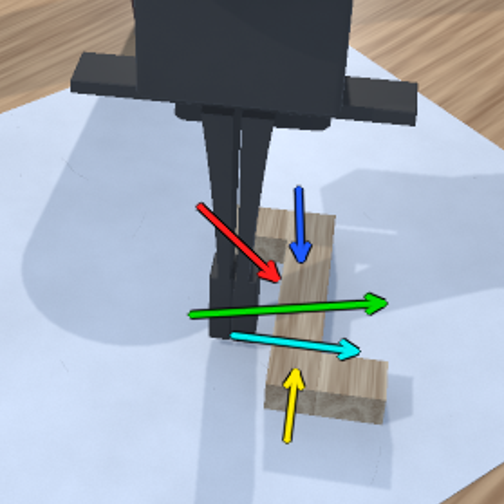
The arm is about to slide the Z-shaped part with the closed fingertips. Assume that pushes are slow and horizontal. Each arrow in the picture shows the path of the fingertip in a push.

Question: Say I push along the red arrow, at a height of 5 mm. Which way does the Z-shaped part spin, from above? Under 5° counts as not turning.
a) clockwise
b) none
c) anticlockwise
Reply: a
